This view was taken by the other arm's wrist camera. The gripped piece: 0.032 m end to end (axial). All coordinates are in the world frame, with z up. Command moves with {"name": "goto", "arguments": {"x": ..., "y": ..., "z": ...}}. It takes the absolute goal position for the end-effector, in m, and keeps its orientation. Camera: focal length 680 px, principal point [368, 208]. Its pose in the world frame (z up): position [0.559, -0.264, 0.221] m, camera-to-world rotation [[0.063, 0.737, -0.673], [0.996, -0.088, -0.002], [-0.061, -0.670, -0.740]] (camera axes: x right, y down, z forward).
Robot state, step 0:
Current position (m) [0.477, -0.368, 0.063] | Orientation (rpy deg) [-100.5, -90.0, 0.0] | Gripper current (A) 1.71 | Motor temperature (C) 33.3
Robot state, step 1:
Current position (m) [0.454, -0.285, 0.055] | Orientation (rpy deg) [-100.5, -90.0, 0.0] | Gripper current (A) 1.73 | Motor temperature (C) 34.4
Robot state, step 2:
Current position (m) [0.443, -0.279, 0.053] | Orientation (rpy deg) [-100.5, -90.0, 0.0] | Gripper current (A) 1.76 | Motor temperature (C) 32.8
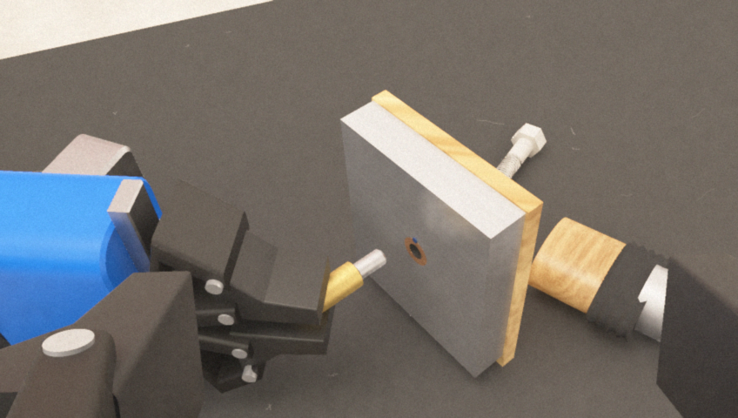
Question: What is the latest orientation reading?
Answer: [-100.5, -90.0, 0.0]

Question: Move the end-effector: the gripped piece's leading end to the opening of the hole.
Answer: {"name": "goto", "arguments": {"x": 0.439, "y": -0.268, "z": 0.048}}

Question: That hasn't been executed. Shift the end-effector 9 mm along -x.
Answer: {"name": "goto", "arguments": {"x": 0.434, "y": -0.279, "z": 0.053}}

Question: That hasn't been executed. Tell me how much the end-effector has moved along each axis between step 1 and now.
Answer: [-0.011, 0.006, -0.002]
